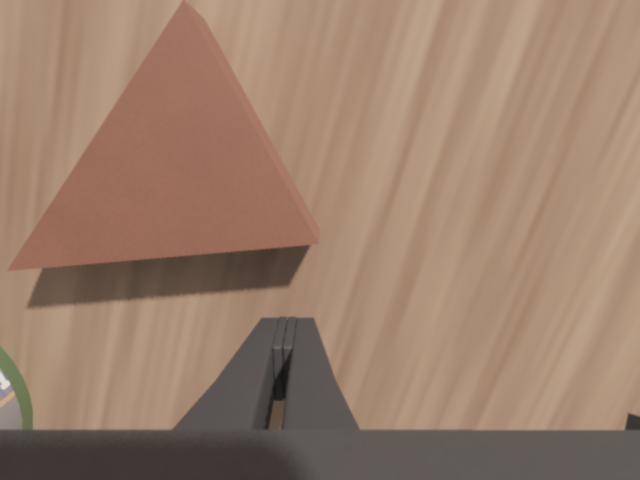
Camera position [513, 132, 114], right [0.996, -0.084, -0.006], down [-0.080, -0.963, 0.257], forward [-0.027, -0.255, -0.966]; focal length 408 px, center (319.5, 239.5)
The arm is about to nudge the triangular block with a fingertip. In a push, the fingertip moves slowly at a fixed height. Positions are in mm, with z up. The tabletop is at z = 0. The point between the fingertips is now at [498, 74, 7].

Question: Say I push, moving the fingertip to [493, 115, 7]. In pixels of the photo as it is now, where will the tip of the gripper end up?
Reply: [252, 204]

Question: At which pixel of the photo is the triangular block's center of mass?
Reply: [179, 176]

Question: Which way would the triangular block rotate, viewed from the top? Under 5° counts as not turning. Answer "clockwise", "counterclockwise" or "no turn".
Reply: counterclockwise
